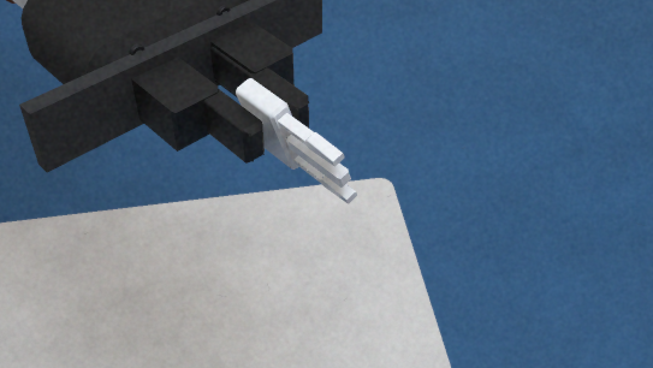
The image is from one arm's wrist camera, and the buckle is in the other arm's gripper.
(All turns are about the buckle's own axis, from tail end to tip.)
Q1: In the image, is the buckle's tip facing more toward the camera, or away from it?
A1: toward
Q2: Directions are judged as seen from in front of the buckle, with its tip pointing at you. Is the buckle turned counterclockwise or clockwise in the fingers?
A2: counterclockwise
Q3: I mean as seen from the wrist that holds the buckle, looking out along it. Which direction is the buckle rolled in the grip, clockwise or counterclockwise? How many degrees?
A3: clockwise, 16.4°
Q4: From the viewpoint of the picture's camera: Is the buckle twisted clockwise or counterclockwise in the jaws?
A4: counterclockwise
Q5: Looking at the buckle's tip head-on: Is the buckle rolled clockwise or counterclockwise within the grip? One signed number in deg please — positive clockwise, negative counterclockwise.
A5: -16.4
